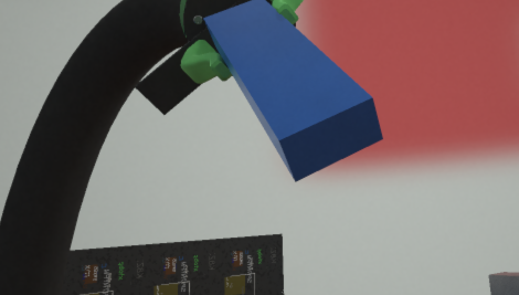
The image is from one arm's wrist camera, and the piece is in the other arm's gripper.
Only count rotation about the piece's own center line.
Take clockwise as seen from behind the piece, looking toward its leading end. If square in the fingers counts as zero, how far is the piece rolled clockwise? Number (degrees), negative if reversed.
-20
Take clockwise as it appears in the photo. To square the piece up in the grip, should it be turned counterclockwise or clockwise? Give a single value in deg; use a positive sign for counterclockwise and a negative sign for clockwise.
20
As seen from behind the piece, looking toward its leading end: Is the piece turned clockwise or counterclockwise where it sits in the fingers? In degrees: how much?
20 degrees counterclockwise
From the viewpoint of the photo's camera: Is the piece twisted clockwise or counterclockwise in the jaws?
clockwise
